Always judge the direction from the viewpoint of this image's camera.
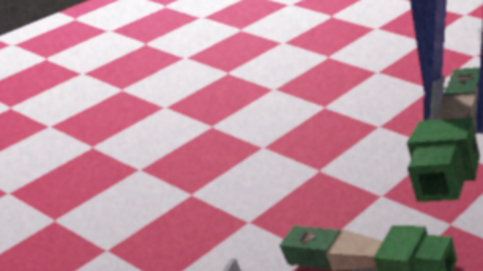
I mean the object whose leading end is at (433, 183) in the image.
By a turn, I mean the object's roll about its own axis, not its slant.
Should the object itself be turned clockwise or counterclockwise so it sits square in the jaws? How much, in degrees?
clockwise, 11°

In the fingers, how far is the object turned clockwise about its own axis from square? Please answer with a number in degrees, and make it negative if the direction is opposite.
-11
